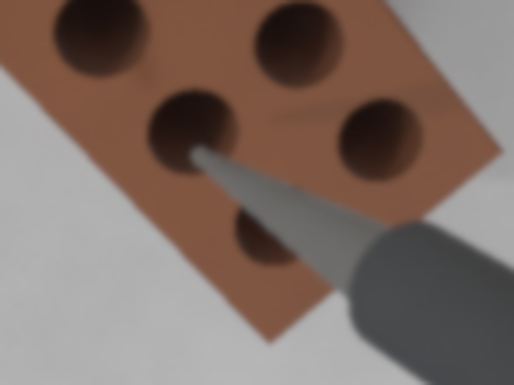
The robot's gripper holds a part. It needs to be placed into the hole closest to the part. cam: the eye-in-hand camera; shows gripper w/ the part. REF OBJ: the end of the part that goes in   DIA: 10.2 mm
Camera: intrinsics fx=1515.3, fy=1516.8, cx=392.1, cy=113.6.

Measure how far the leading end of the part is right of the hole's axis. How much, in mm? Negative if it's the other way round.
-0.4

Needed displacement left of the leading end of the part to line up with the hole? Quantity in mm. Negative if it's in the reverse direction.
-0.4

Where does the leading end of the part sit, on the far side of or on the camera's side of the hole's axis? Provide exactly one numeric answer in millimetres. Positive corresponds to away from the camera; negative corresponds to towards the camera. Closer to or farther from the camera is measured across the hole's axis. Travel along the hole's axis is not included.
-0.5

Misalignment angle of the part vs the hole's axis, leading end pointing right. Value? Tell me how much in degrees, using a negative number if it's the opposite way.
-19
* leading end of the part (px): (198, 154)
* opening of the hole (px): (193, 132)
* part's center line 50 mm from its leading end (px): (416, 293)
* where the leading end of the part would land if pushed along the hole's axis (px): (188, 130)
